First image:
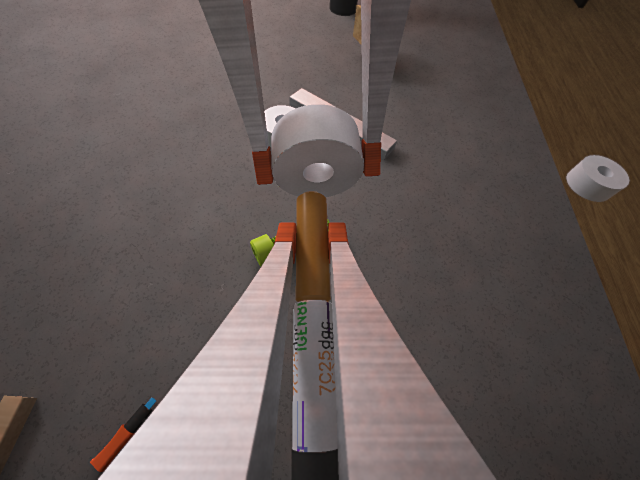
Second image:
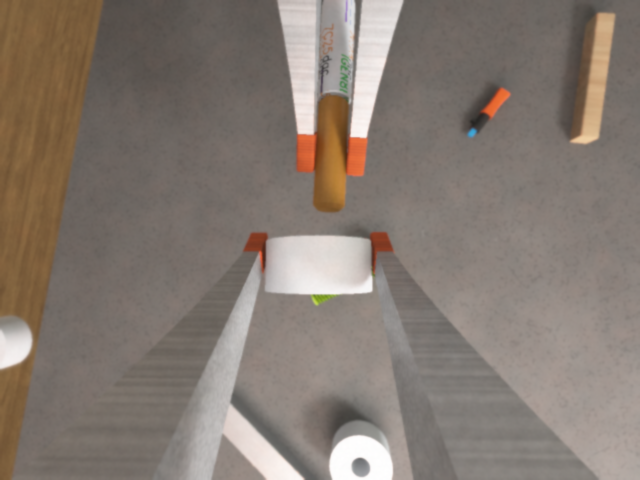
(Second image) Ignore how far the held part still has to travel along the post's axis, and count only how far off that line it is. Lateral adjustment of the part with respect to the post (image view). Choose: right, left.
Right

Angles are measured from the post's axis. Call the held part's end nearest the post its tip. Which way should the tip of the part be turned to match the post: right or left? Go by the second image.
Right

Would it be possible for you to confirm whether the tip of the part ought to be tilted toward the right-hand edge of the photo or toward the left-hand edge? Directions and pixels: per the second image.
It ought to be tilted toward the right-hand edge.

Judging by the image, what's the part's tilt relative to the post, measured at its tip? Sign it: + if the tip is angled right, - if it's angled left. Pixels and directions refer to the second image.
-3°
